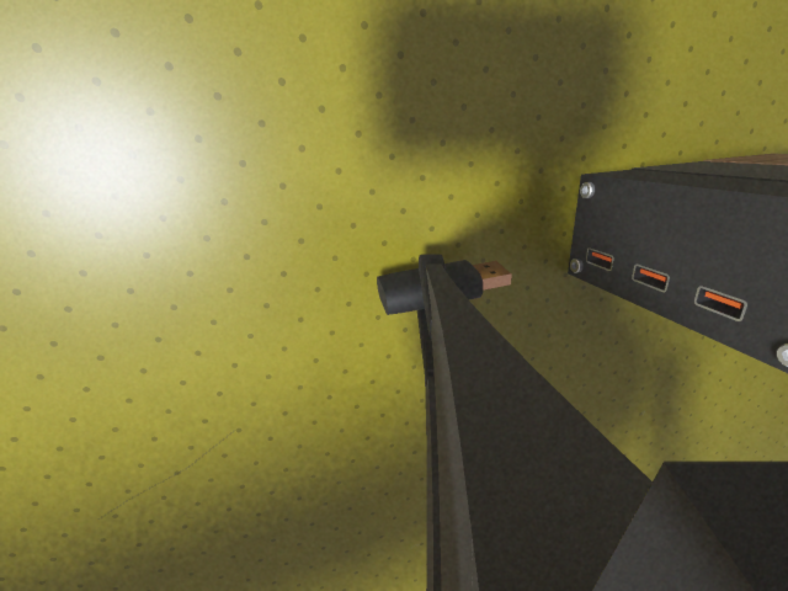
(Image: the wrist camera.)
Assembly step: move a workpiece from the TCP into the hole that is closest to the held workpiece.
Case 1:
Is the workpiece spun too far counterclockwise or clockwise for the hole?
Clockwise

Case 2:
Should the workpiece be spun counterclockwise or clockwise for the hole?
Counterclockwise

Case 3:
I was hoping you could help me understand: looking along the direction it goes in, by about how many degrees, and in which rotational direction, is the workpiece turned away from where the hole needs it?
7° clockwise

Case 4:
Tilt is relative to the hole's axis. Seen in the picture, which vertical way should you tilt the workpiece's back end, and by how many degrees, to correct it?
Up, 2°

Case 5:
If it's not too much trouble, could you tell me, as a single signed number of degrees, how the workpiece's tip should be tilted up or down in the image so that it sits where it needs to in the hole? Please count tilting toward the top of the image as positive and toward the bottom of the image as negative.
-2°

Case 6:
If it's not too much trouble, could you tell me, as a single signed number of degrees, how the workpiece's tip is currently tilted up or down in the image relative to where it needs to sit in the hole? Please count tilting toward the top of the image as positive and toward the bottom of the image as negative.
+2°

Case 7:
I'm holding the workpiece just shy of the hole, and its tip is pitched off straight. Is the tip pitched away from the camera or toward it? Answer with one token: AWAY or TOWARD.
TOWARD
